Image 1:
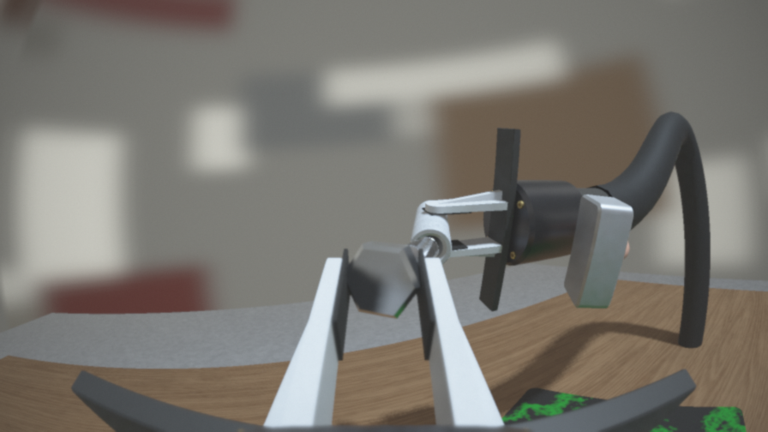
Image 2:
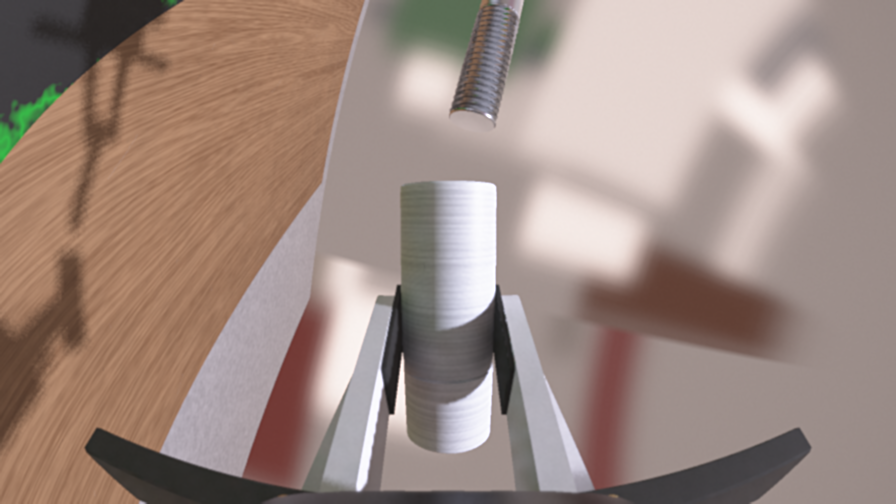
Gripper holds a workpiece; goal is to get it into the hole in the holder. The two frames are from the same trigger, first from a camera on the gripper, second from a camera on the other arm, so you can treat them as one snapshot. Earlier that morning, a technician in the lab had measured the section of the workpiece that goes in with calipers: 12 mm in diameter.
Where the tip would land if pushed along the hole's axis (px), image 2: (472, 186)
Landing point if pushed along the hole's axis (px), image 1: (427, 238)

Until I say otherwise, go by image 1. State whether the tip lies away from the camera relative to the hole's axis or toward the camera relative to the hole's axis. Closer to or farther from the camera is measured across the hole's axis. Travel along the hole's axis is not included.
Toward
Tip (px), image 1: (426, 249)
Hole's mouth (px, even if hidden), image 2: (448, 185)

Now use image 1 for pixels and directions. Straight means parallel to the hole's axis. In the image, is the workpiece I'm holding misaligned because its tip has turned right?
Yes

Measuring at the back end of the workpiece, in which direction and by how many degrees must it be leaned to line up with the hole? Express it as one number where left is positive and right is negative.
-10°
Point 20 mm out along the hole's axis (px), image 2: (448, 102)
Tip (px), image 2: (471, 122)
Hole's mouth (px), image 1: (430, 248)
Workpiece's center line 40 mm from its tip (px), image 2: (501, 6)
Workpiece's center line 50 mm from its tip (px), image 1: (397, 269)
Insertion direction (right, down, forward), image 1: [0.15, -0.27, 0.95]

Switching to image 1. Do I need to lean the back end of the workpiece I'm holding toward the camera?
No.
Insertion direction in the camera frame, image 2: [0.00, 1.00, 0.09]
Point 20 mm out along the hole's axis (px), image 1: (429, 265)
